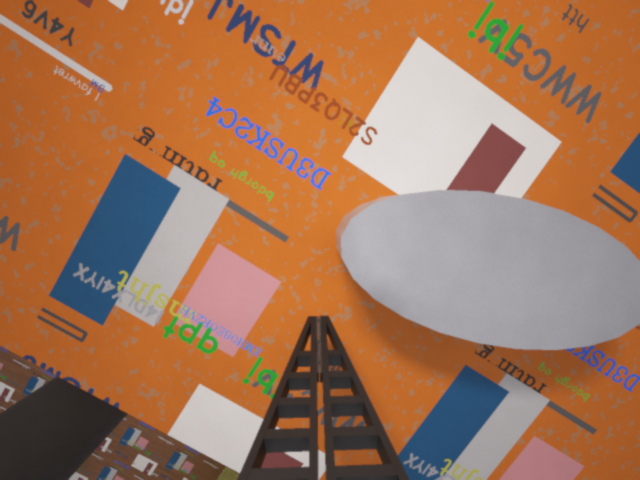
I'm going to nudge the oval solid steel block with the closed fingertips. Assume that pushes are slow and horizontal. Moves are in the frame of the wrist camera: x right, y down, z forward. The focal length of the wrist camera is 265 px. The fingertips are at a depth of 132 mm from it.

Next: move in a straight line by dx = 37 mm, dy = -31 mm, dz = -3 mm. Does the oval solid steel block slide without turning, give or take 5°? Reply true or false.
false
